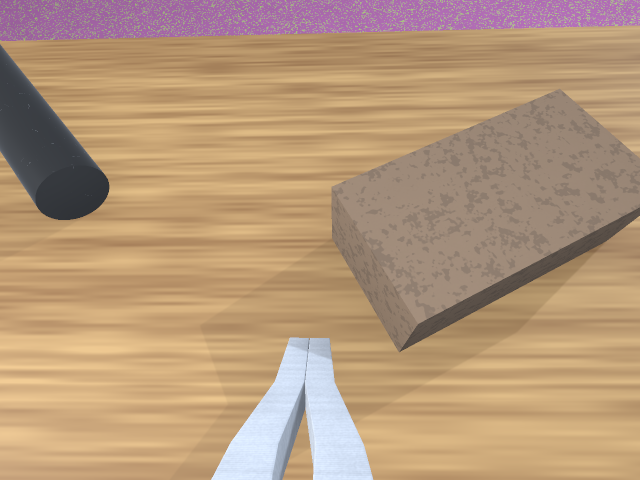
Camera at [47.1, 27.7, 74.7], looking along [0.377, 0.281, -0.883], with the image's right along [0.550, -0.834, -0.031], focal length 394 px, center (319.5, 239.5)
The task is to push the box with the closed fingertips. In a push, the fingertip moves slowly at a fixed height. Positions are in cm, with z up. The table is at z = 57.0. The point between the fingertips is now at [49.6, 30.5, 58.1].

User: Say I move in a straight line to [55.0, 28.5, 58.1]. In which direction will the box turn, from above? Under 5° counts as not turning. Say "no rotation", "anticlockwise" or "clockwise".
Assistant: no rotation

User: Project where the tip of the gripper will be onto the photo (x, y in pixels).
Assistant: [413, 274]

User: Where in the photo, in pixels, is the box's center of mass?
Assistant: [481, 216]

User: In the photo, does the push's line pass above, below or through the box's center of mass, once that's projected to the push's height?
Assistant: Through it
